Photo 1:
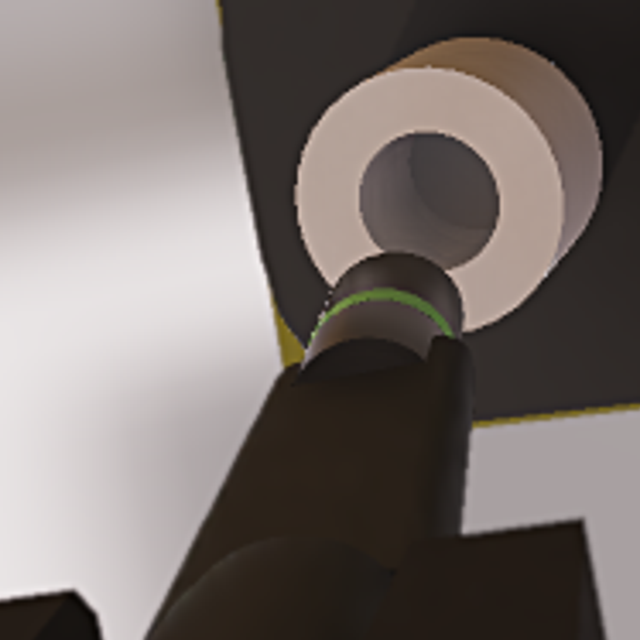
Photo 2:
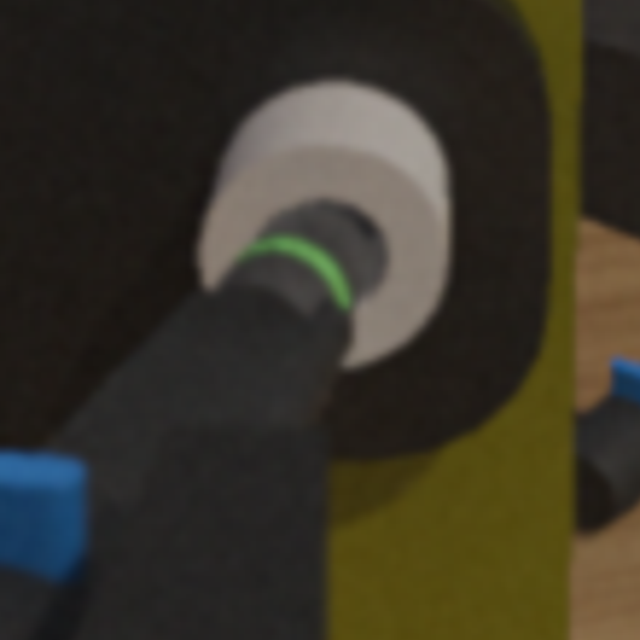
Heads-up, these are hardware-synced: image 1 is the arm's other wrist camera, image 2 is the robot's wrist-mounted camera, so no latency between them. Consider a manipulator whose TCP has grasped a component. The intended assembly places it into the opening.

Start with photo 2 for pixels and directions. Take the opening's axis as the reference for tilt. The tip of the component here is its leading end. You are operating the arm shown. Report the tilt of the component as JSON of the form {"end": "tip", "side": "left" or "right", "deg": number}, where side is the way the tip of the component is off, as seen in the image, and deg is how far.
{"end": "tip", "side": "right", "deg": 12}
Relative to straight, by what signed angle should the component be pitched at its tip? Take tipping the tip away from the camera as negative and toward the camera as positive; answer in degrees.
+4°
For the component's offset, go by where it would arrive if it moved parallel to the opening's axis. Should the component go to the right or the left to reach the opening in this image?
The right
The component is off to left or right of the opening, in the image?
Left
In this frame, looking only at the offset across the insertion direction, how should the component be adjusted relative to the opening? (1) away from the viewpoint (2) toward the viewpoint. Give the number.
1
